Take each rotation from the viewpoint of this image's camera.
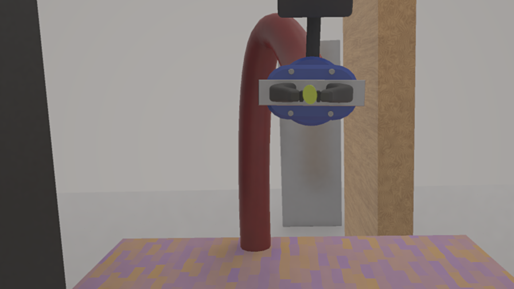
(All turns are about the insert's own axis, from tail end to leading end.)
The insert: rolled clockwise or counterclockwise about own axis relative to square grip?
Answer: Counterclockwise
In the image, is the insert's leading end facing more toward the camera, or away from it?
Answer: Toward
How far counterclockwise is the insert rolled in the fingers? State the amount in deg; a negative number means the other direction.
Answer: +10
